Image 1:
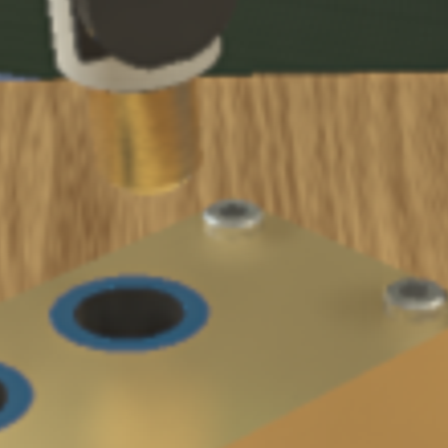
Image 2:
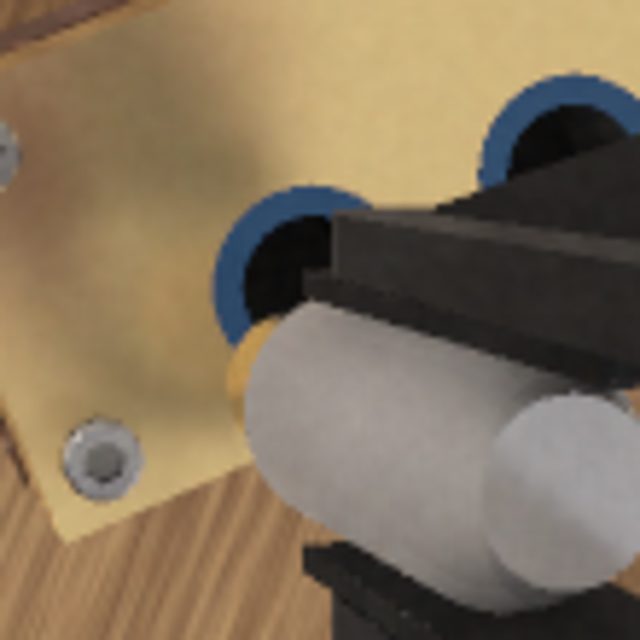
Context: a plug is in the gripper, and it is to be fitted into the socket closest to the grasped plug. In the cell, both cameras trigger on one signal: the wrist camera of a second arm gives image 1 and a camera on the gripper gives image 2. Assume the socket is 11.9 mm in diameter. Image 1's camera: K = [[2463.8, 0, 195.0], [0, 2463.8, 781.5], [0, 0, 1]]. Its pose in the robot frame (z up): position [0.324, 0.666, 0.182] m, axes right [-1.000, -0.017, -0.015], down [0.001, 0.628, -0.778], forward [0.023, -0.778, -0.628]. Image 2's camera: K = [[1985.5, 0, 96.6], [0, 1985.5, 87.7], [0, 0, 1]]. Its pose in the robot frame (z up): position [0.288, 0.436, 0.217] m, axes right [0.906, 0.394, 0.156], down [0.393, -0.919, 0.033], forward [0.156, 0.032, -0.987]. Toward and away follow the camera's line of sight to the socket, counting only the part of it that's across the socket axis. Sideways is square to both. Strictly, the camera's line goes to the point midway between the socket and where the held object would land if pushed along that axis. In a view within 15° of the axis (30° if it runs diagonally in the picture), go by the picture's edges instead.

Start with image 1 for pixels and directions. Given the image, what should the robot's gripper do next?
Swing the plug's rear end 4° right and 4° to the far side, pivoting on its leading end. Shift the plug 2.7 mm left and 7.1 mm to the near side. Then slide it straight in.
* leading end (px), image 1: x=151, y=175
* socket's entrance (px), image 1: x=129, y=313
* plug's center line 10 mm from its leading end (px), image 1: x=142, y=88
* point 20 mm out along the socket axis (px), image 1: x=123, y=134
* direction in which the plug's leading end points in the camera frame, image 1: [0.08, 0.73, 0.68]
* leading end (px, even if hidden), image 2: x=289, y=381
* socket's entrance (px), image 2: x=311, y=286
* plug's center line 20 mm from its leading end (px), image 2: x=388, y=420
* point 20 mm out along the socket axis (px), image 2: x=383, y=321
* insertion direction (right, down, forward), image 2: [-0.16, -0.03, 0.99]
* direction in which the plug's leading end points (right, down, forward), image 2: [-0.24, 0.01, 0.97]
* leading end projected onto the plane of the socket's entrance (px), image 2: x=252, y=355
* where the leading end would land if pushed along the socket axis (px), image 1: x=154, y=281
